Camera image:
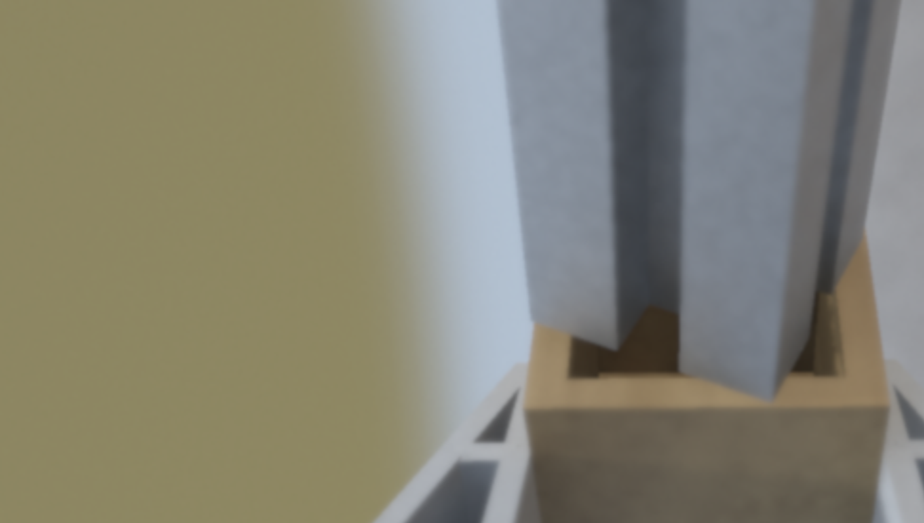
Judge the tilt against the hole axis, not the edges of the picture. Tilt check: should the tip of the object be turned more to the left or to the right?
right

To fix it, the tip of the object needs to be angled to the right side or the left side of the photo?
It needs to be angled to the right side.

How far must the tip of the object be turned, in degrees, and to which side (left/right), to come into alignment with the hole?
2 degrees, right

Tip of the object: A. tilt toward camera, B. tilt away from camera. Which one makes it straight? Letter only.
A

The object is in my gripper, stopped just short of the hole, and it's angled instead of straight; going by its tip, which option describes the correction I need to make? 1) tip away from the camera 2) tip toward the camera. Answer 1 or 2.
2

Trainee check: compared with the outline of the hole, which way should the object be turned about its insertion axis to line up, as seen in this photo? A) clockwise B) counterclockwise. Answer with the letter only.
B

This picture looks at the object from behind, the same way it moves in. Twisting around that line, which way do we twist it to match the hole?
Counterclockwise.
